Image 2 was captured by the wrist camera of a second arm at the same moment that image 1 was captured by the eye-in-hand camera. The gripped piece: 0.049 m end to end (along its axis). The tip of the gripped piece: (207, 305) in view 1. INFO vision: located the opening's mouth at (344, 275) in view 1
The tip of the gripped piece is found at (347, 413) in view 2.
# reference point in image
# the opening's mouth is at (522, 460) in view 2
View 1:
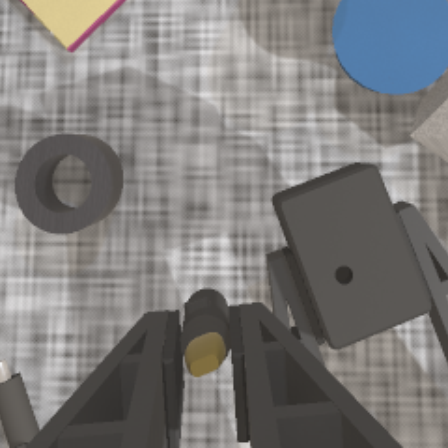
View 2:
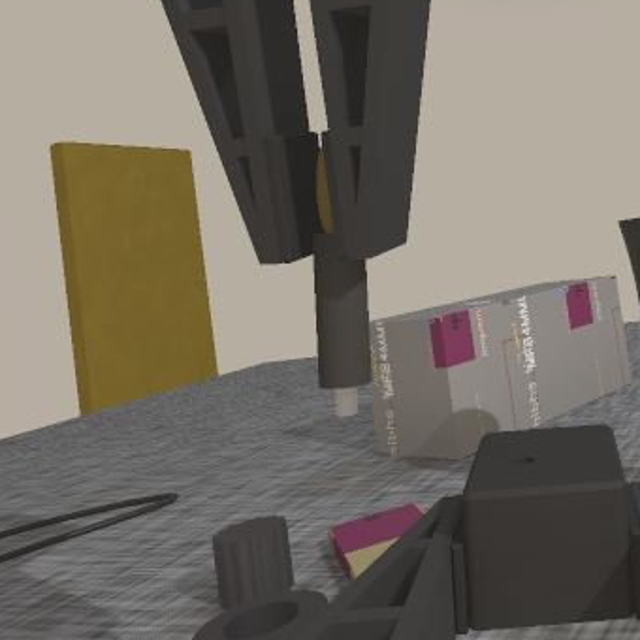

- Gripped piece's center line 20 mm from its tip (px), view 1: (206, 325)
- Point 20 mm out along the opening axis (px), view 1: (359, 290)
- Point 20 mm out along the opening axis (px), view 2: (515, 344)
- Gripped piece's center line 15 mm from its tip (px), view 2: (343, 330)
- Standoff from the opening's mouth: 8.8 mm
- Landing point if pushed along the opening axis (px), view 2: (349, 463)
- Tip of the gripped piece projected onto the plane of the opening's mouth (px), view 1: (207, 298)
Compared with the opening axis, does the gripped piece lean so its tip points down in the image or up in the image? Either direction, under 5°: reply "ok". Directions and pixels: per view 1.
ok
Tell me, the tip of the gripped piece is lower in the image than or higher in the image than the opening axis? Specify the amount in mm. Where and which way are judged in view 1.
5.0 mm lower
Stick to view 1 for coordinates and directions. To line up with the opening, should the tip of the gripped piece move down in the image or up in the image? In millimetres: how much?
5.0 mm up
